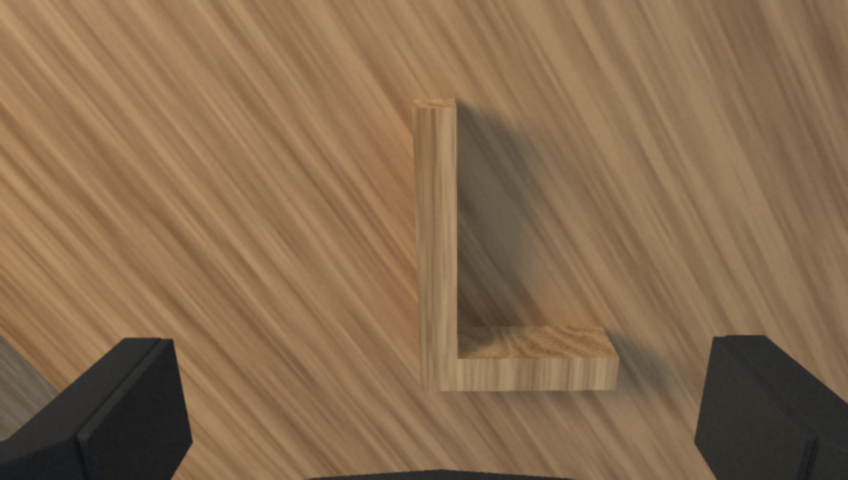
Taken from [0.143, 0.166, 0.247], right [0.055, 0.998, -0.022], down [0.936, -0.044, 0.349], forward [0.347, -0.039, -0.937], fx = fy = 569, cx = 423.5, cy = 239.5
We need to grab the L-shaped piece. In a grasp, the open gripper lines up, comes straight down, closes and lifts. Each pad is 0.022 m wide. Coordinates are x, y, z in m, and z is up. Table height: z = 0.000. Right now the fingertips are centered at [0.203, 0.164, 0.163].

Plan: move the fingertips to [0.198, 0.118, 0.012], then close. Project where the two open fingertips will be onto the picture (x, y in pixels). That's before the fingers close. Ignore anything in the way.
[224, 173] and [435, 171]

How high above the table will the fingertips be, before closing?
0.012 m

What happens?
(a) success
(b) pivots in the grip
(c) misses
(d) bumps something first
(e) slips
d

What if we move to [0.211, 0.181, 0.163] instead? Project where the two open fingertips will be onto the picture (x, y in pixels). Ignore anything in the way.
[288, 426] and [796, 426]

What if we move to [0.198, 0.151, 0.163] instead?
[103, 369] and [624, 368]

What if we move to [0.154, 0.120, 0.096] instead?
[87, 83] and [432, 78]
